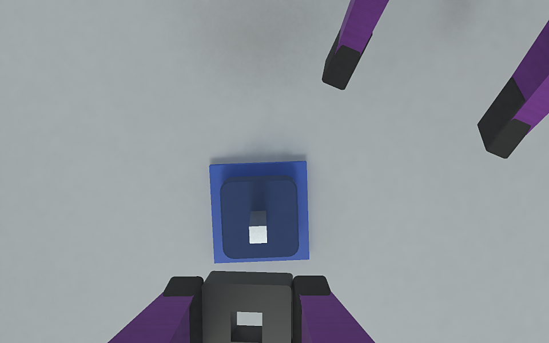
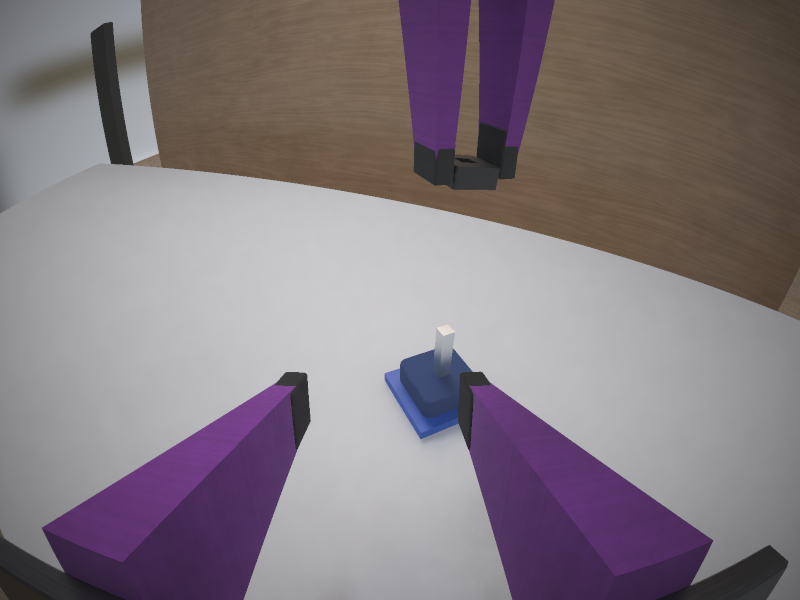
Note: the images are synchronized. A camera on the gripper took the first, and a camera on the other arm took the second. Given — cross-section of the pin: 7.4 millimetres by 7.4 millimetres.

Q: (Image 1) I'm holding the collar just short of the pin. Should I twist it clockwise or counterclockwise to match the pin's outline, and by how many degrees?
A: Counterclockwise, 2 degrees.

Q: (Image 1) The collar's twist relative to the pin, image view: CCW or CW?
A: CW

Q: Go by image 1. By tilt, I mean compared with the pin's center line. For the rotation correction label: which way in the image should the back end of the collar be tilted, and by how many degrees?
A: Right, 6°

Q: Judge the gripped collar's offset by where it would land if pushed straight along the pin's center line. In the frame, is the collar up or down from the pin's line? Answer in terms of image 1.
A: It's down from the line in the frame.

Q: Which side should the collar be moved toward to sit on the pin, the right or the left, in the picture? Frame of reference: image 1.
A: right
